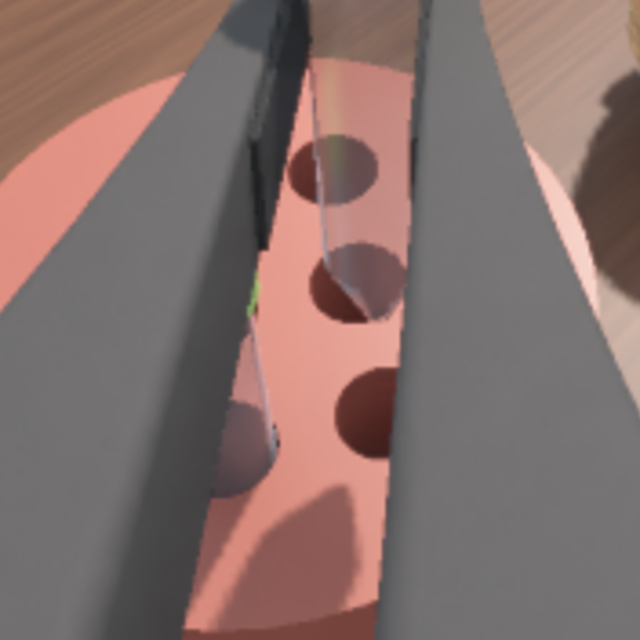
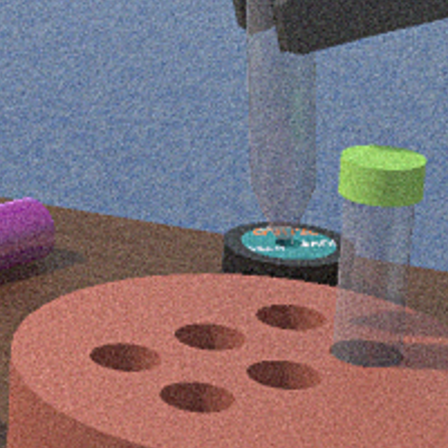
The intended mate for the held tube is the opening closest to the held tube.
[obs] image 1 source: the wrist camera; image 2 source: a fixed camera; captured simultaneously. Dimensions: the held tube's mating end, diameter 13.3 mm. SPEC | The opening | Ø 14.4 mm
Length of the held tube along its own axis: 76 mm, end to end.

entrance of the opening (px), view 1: (386, 412)
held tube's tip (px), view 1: (379, 313)
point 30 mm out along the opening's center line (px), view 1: (375, 279)
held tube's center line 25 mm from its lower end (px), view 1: (372, 176)
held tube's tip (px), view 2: (284, 236)
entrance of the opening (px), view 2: (290, 317)
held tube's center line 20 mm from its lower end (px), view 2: (282, 147)
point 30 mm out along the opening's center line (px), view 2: (300, 184)
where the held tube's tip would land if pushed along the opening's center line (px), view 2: (278, 318)
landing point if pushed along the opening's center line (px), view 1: (386, 392)
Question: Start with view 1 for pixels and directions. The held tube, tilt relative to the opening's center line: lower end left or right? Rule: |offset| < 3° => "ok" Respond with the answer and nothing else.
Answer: ok
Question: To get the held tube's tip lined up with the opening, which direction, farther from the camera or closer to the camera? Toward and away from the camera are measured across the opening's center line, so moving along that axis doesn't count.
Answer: closer
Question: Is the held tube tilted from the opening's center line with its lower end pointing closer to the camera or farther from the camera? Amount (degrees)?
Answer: 5° closer
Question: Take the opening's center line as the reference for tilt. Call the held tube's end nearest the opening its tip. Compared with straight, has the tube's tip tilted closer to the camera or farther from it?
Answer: Closer to the camera.
